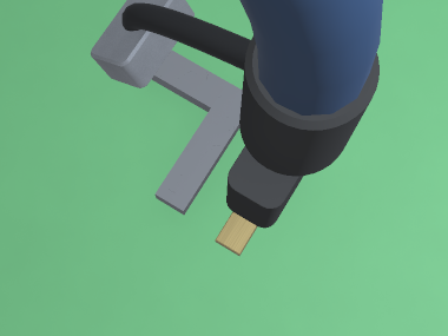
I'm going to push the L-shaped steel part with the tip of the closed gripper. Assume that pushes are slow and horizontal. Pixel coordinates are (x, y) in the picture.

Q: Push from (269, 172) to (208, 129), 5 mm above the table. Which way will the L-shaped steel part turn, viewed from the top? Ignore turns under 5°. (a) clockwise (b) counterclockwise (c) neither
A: c
